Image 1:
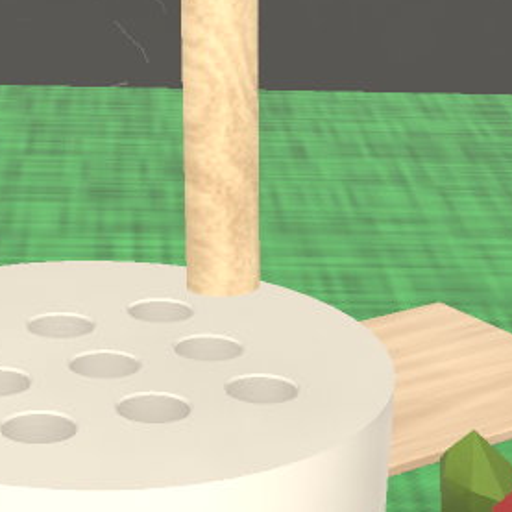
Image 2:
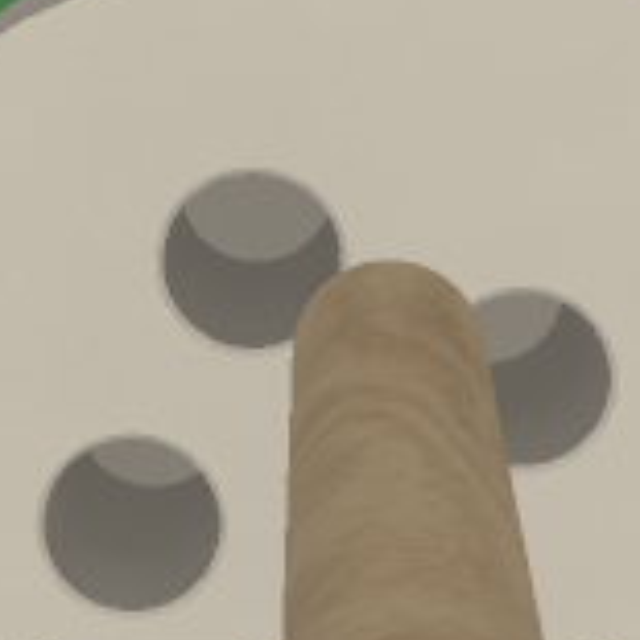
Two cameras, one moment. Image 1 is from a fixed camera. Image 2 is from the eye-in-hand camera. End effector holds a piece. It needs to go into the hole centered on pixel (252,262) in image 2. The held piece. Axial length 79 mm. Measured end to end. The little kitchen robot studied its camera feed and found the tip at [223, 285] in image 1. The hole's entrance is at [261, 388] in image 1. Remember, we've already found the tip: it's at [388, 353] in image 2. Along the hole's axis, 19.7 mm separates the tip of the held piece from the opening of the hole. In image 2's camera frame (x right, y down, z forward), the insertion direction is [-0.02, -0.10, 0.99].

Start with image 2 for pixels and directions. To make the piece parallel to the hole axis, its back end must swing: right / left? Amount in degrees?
1 degree right
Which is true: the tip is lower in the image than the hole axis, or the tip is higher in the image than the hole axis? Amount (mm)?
2.3 mm lower
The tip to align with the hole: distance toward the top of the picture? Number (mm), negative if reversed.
2.3
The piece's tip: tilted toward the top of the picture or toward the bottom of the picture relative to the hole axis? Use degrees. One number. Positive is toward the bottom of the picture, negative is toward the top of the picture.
-4
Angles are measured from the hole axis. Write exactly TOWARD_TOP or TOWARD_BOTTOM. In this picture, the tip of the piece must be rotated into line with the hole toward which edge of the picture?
TOWARD_BOTTOM
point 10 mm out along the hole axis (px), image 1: [264, 332]
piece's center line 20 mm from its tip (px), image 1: [221, 162]
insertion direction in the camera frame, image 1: [-0.03, 0.92, 0.38]
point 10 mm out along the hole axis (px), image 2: [250, 287]
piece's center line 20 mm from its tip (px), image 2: [396, 448]
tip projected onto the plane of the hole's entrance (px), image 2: [378, 296]
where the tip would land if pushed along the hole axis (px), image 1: [219, 399]
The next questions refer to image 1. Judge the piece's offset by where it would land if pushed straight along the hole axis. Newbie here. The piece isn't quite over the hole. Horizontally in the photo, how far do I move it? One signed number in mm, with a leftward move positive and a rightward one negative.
-7.0 mm
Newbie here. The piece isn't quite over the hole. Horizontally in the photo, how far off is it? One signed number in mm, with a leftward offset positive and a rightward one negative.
+7.0 mm
